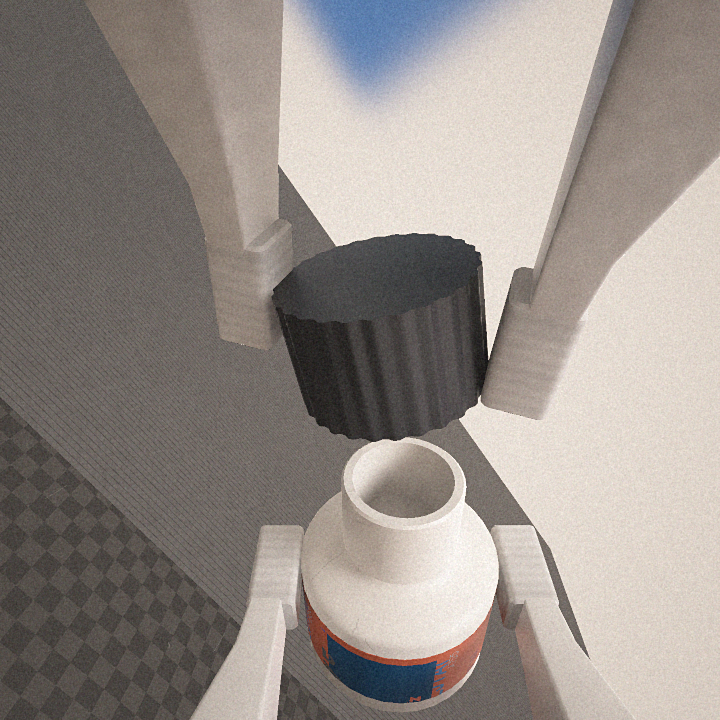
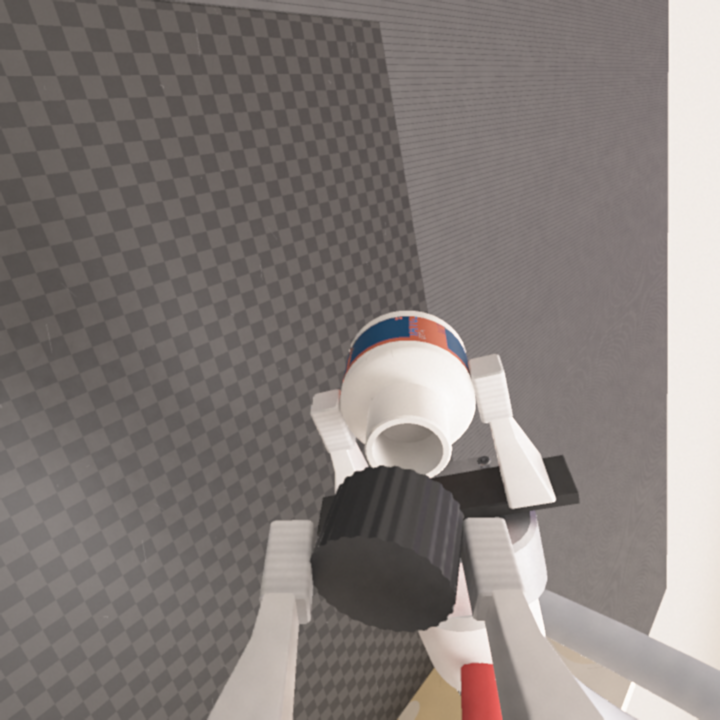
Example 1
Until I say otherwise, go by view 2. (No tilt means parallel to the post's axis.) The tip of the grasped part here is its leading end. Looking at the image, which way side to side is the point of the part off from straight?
Right
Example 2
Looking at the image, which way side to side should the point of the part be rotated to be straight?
Left
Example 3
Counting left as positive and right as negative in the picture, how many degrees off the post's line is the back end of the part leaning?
11°
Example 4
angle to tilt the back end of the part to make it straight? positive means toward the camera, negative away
+2°
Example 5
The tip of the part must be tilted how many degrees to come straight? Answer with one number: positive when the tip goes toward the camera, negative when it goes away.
-2°
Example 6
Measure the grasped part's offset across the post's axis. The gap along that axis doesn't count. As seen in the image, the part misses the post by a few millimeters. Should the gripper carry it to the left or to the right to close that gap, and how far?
To the right, 2.4 mm
